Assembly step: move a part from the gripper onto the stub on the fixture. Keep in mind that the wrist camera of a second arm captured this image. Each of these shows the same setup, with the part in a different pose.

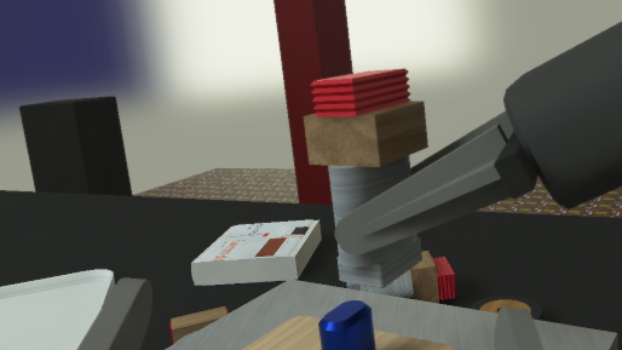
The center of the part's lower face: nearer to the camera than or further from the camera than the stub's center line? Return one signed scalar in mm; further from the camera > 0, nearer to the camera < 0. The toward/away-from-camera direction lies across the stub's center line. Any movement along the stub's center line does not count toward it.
5.6
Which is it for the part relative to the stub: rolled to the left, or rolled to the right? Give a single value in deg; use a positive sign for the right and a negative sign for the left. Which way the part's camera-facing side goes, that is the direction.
-1
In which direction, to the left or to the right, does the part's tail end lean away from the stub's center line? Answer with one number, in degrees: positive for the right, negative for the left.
0
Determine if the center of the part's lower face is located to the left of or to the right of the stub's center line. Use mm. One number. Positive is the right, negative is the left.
14.2
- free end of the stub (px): [344, 310]
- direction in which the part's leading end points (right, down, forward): [0.10, 0.98, 0.16]

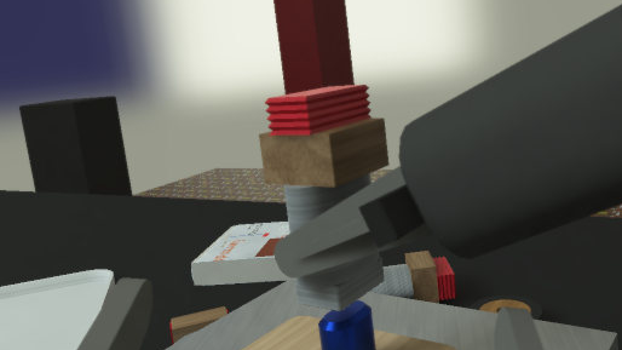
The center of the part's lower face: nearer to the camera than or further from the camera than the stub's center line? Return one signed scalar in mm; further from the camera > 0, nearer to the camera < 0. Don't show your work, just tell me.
0.0
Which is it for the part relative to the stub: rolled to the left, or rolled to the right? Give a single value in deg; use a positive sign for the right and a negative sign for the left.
0
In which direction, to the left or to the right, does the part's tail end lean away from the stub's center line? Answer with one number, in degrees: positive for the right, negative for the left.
0
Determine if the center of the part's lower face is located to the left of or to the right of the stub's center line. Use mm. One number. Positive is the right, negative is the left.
0.0
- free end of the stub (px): [344, 310]
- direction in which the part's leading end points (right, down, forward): [0.10, 0.98, 0.15]

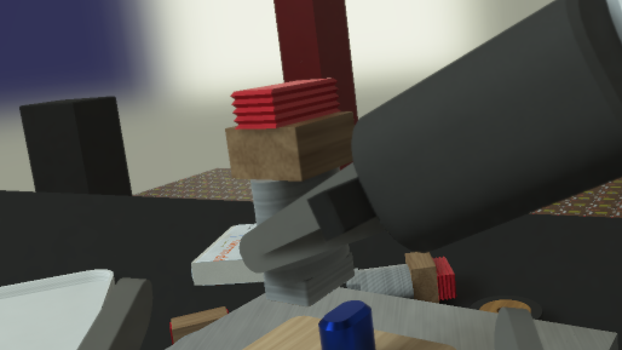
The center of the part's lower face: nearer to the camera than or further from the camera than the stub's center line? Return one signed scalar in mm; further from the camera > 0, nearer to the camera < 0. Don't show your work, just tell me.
-0.5
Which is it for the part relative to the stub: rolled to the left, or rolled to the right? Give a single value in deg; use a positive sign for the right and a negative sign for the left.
2
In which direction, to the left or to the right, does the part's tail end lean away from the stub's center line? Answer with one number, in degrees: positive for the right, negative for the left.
0
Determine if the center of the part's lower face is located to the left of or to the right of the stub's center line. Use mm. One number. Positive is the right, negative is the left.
-9.9
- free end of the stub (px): [344, 310]
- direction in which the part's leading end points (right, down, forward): [0.10, 0.98, 0.16]

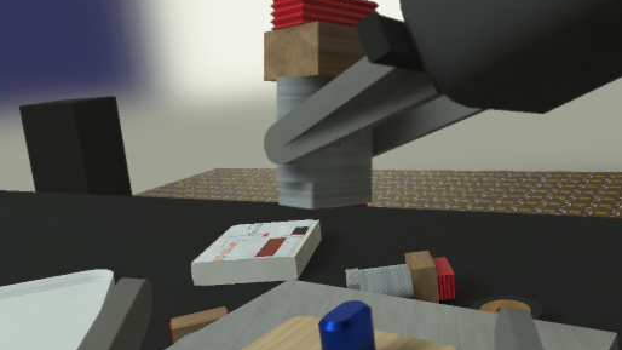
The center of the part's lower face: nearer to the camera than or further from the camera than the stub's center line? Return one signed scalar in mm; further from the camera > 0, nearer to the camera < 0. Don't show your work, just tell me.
1.5
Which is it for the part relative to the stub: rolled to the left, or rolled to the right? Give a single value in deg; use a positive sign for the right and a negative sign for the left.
-12
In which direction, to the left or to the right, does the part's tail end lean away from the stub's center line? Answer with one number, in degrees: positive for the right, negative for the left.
7
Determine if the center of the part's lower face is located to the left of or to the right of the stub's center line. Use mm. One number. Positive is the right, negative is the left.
-1.9
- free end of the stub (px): [344, 310]
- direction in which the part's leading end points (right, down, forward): [0.00, 1.00, 0.01]

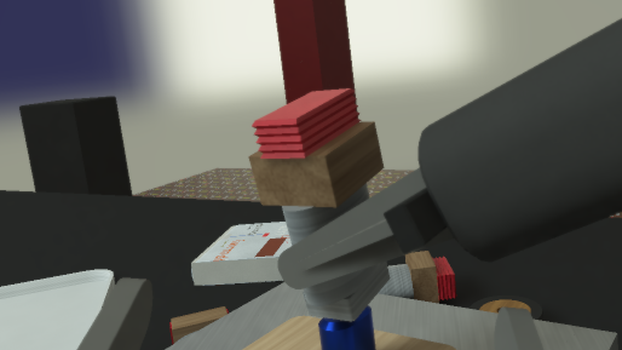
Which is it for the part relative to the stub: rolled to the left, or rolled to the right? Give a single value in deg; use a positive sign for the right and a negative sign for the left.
4
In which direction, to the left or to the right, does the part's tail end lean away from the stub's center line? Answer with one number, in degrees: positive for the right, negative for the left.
-6
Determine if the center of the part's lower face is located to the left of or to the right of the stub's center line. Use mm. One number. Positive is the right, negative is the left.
2.5
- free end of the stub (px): [344, 310]
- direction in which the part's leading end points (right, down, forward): [0.19, 0.94, 0.28]

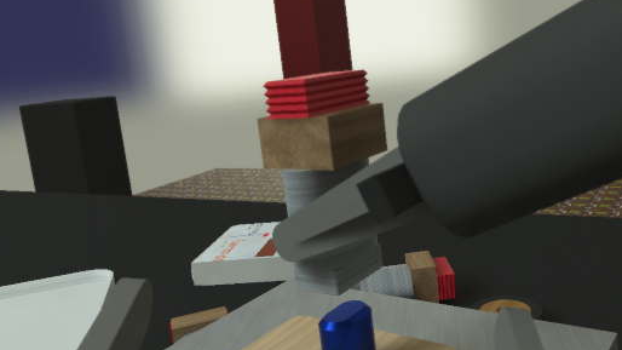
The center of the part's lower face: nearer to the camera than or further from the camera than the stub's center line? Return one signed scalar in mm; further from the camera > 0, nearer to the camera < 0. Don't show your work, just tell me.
0.3
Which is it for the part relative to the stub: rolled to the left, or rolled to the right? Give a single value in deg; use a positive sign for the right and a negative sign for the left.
0
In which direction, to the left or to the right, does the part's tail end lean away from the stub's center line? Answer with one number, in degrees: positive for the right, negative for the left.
0
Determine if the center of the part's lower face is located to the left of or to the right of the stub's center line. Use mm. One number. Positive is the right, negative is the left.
0.0
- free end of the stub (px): [344, 310]
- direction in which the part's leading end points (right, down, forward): [0.10, 0.98, 0.15]

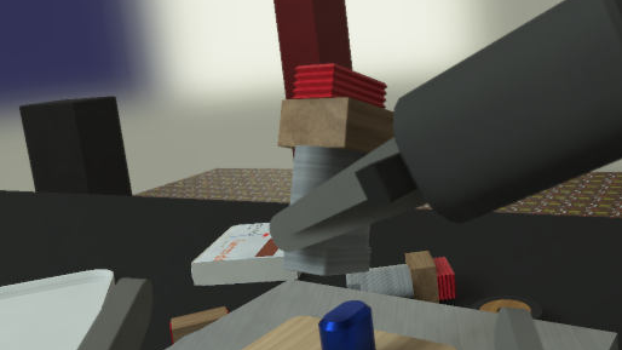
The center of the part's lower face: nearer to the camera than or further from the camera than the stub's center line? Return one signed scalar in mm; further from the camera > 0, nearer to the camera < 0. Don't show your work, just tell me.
3.7
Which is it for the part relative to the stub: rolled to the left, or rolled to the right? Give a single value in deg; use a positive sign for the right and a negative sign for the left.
0
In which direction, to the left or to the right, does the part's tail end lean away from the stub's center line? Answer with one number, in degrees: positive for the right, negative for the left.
12
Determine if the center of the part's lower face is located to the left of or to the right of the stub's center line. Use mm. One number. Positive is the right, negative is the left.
-4.3
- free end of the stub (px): [344, 310]
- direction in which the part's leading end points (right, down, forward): [-0.08, 0.99, -0.11]

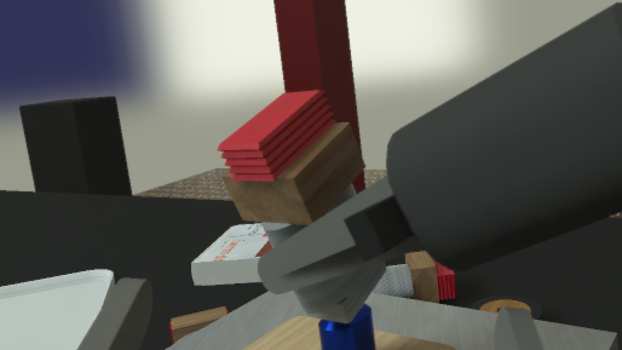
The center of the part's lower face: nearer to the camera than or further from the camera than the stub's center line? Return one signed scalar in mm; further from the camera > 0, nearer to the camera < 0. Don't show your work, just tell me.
-0.3
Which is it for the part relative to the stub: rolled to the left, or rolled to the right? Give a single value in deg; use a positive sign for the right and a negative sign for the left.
0
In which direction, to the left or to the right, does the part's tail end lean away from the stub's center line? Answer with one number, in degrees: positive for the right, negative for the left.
-14
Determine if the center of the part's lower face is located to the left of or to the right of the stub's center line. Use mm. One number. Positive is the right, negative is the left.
1.8
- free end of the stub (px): [344, 310]
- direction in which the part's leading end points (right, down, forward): [0.30, 0.86, 0.42]
